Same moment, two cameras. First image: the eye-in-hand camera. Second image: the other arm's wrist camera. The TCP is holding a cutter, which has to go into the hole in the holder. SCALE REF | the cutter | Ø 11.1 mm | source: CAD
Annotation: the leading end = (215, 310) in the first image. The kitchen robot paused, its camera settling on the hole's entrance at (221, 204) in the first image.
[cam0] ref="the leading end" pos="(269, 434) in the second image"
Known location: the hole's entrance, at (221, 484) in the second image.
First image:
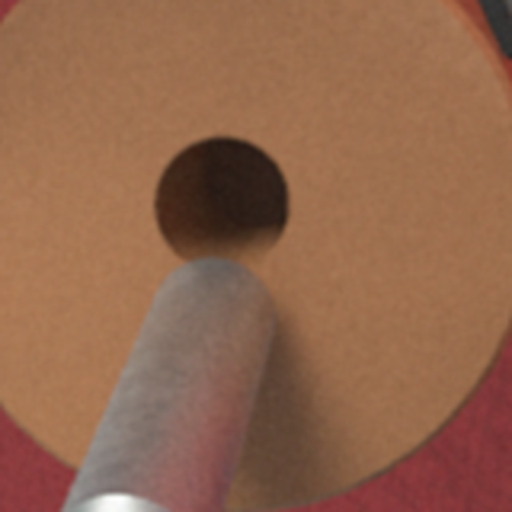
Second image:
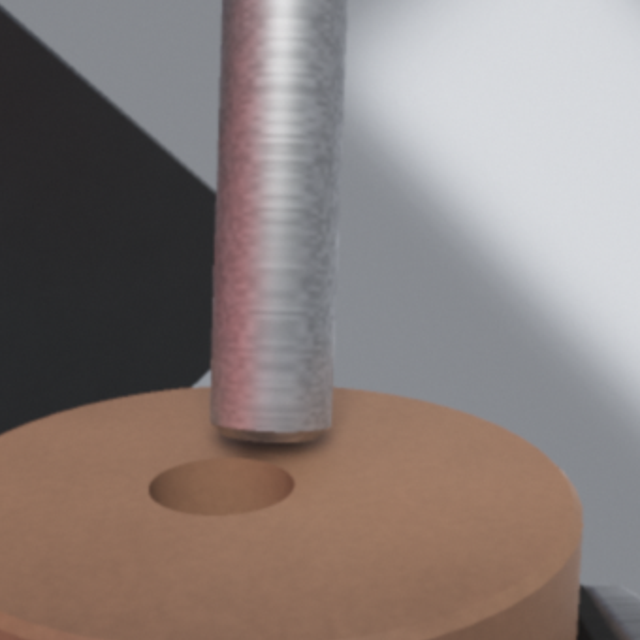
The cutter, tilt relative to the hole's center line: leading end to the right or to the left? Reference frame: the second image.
Left
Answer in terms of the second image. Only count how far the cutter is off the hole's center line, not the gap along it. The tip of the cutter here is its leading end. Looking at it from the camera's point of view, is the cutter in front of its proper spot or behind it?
behind
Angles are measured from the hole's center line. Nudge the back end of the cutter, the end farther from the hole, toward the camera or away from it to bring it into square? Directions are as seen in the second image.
Toward the camera
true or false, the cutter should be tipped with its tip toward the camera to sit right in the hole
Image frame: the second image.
false
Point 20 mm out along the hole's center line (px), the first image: (178, 243)
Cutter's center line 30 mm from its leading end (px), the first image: (159, 469)
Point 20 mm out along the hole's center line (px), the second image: (210, 248)
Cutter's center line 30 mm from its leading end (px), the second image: (281, 102)
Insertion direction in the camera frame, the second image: [0.05, 0.96, 0.26]
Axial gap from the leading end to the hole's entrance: 1.3 mm
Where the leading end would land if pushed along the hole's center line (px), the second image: (270, 448)
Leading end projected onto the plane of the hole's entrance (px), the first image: (218, 307)
